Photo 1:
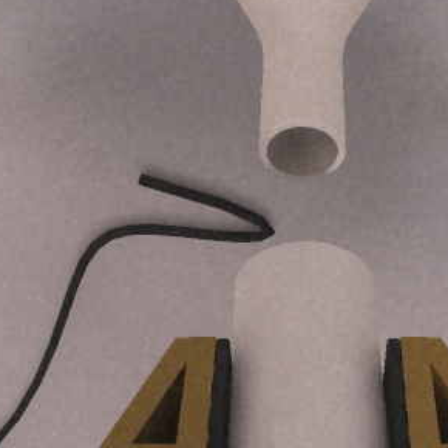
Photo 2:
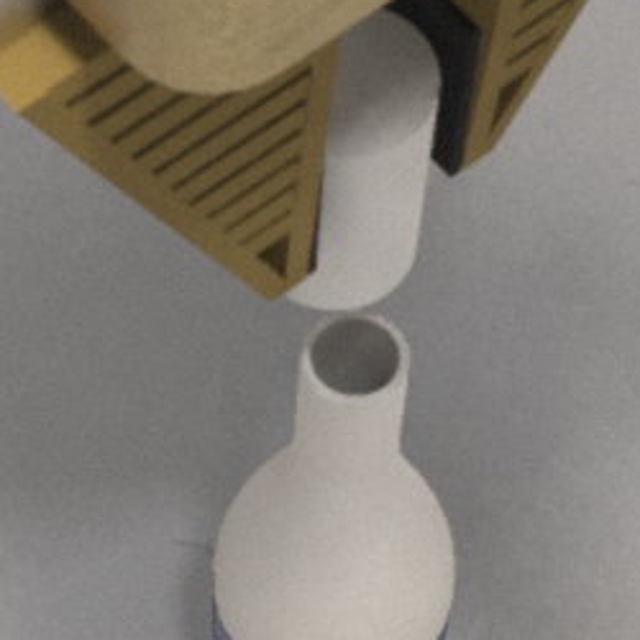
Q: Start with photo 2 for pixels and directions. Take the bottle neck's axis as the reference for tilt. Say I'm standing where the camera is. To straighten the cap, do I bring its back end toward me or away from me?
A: Away
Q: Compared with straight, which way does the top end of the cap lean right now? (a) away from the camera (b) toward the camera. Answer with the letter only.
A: b
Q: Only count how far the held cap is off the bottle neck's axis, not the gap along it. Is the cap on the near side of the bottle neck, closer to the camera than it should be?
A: No
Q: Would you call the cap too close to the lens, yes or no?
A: No
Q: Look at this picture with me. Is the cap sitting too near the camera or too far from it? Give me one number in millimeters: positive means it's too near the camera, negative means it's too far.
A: -3 mm
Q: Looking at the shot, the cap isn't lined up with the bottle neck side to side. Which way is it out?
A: Left
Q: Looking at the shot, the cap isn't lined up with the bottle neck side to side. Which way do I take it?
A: Right
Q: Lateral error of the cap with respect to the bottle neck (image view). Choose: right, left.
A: Left
